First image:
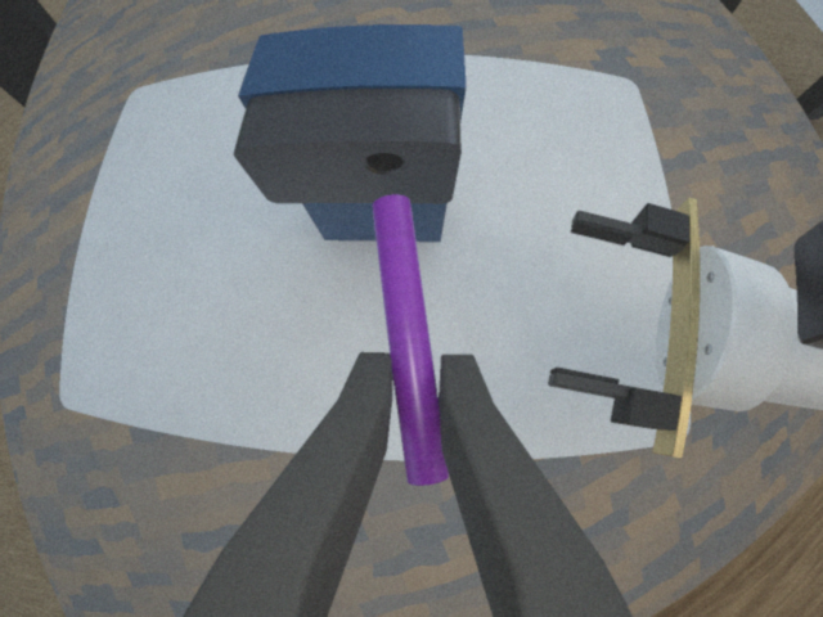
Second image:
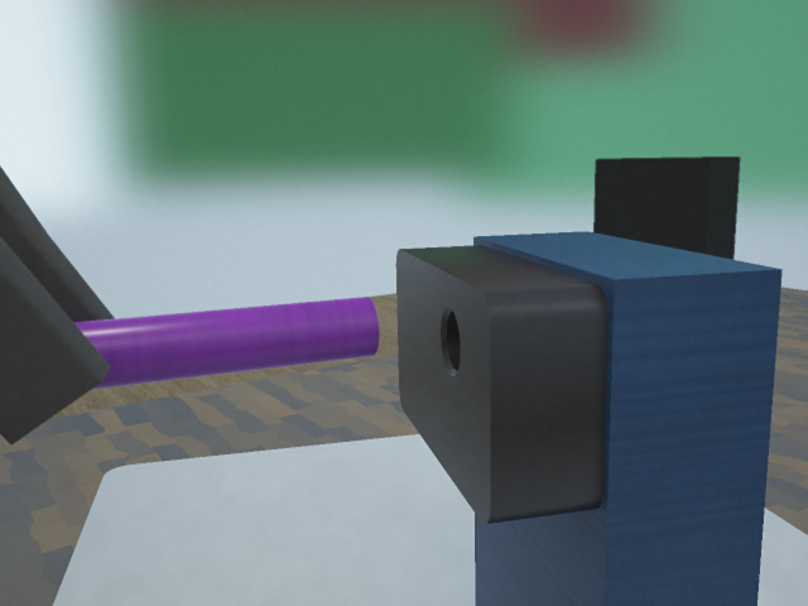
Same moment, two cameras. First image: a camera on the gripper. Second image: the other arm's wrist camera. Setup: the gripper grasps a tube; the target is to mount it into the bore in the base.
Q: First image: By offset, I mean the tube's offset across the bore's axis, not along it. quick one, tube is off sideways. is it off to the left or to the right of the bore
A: to the right
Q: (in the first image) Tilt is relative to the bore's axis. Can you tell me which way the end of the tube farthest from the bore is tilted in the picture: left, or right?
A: Right
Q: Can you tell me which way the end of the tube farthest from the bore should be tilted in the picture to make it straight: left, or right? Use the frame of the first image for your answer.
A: Left
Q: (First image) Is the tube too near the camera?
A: Yes
